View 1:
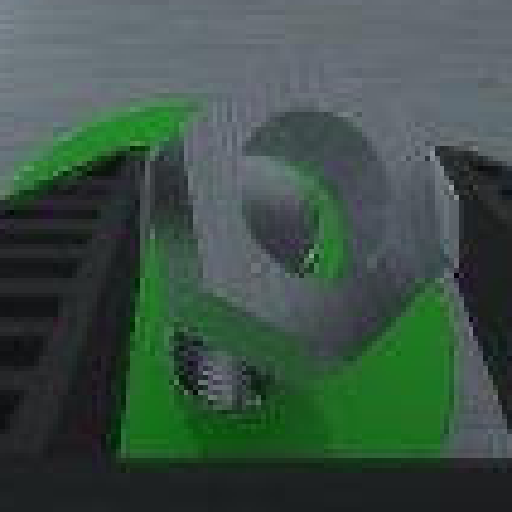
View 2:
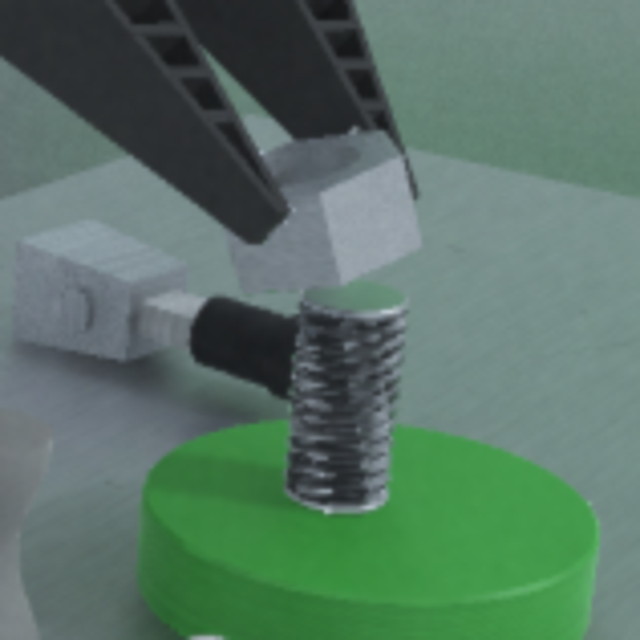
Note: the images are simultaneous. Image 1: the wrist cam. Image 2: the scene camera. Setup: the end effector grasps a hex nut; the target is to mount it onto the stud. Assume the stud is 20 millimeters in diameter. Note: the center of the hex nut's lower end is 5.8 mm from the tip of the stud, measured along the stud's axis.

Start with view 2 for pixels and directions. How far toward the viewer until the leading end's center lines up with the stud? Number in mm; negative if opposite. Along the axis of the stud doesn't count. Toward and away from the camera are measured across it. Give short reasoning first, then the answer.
View 2: leading end at (326, 257), stud at (353, 294)
View 1: leading end at (270, 232), stud at (255, 215)
Let g be the gap along the axis, d the offset away from view 2's camera, and s the offset to the right in view 2
s ≈ -5.5 mm
In view 2 it looks 6.1 mm out along the axis: 0.95 g + 0.31 d = 6.1
In view 1 it looks -1.5 mm out along the axis: 0.54 g - 0.61 d + 0.58 s = -1.5
Solving: g = 5.7 mm, d = 2.3 mm
=> +2.3
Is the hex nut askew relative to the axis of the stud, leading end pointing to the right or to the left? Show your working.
Leading end at (326, 257)
10 mm back along its center line: (313, 204)
If it were straight, that would be at (330, 202)
The difference has a component of 17.3 px to the left
At about 5.7 px/mm, that's 17.3 / 5.7 = 3.0 mm
Its tail end leans asin(3.0 / 10) = 17° that way, so its leading end points to the right
=> right
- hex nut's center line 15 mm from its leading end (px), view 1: (311, 196)
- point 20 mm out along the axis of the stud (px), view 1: (276, 127)
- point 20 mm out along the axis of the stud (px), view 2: (364, 185)
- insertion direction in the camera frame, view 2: [-0.06, 0.94, 0.35]
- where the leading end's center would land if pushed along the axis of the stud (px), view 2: (323, 288)
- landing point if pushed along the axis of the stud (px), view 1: (264, 255)
